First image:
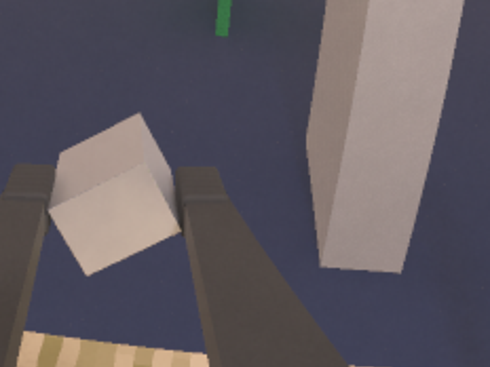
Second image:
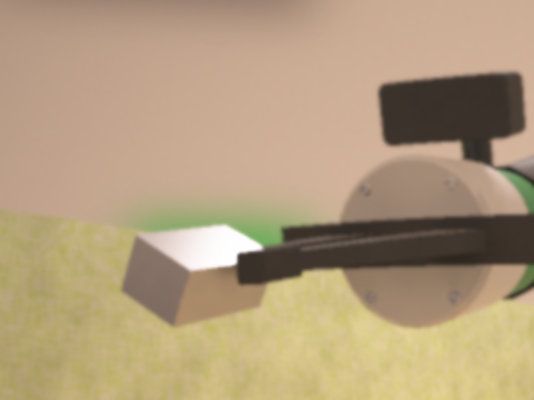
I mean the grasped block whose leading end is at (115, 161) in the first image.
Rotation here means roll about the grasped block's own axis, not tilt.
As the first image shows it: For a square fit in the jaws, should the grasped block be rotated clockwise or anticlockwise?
clockwise
